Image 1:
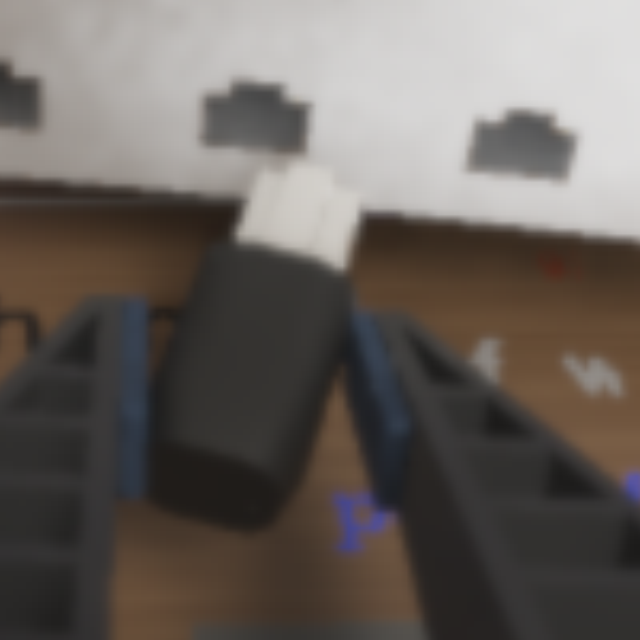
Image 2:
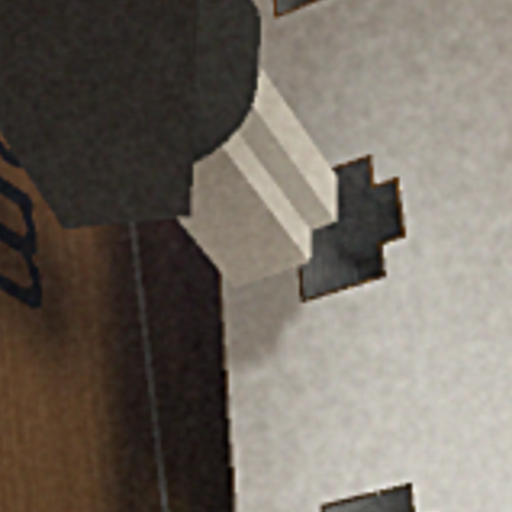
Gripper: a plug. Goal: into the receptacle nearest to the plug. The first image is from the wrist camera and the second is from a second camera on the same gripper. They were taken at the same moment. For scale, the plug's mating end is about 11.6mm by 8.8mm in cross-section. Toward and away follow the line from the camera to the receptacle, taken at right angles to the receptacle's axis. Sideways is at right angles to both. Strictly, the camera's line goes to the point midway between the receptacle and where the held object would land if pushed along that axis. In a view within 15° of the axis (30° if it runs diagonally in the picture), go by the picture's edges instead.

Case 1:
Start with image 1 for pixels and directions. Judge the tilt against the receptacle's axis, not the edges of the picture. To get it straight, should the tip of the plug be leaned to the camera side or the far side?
Lean it 3° to the far side.

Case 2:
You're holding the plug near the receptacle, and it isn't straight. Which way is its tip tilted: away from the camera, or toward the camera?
toward

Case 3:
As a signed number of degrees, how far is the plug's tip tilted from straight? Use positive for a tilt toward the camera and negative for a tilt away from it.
+3°

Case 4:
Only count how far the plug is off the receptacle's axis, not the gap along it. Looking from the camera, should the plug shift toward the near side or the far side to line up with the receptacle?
Near side

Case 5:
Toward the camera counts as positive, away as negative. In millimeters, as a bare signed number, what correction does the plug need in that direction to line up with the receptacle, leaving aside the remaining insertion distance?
0.8

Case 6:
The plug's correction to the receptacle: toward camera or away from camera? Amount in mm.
Toward camera, 0.8 mm.

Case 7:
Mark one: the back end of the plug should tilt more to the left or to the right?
right

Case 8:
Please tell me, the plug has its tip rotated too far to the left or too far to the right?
Too far to the right.

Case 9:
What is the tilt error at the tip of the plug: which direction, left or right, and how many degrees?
Right, 12°

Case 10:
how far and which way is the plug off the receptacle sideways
6.8 mm right

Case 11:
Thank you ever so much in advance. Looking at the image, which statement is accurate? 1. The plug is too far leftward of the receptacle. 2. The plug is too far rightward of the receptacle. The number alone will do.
2
